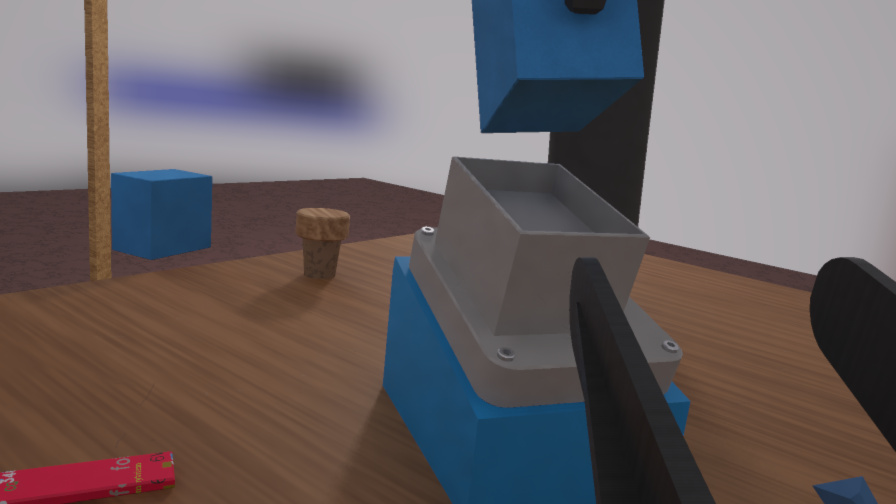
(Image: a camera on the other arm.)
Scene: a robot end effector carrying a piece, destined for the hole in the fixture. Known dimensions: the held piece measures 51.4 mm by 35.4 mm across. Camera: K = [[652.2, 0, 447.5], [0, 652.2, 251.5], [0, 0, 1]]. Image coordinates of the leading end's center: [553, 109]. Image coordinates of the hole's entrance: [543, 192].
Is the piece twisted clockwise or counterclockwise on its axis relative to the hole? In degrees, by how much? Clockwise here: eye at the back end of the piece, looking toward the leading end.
clockwise, 12.3 degrees
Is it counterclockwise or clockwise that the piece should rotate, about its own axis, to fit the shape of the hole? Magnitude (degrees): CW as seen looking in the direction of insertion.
counterclockwise, 12.3 degrees
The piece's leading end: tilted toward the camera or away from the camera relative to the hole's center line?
toward
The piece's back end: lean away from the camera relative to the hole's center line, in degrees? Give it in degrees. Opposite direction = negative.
29.6
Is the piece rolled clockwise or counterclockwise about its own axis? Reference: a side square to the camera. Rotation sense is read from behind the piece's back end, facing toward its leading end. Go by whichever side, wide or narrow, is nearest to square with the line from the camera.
counterclockwise
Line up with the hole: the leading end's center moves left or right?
right
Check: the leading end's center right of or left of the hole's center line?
left
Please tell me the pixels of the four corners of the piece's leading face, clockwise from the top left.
[518, 80], [642, 79], [579, 131], [482, 133]
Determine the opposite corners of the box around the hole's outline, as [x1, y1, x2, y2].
[456, 157, 644, 234]
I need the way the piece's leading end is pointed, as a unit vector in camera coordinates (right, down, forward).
[0.06, 0.99, -0.09]
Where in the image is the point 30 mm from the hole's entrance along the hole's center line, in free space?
[568, 101]
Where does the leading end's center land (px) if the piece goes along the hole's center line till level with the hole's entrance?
[532, 189]
